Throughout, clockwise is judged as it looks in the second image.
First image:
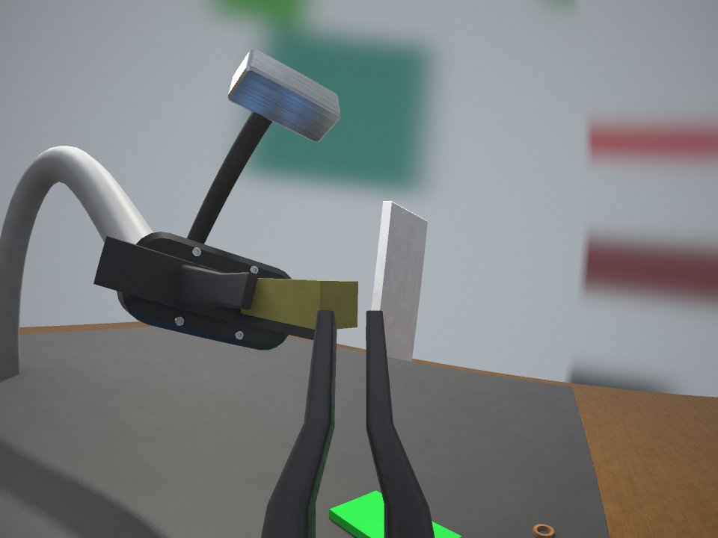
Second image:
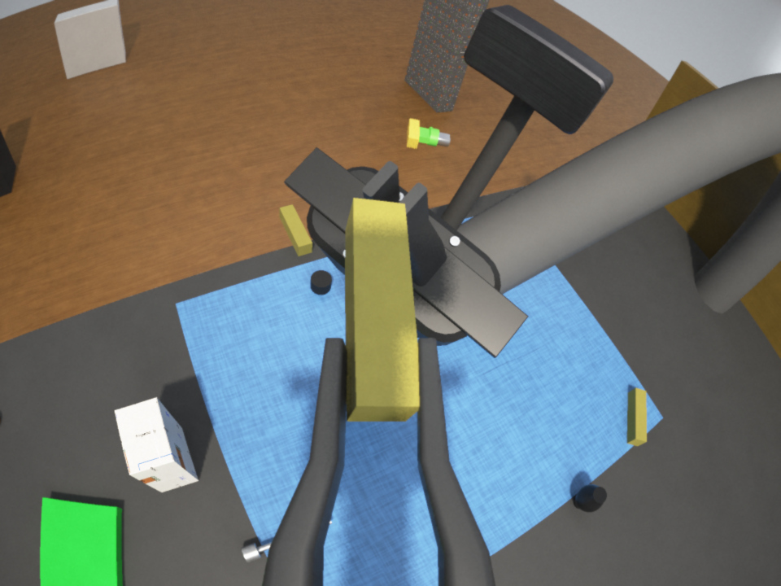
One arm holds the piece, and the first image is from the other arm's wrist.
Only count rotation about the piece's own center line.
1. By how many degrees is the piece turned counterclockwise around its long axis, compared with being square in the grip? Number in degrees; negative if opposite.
-14
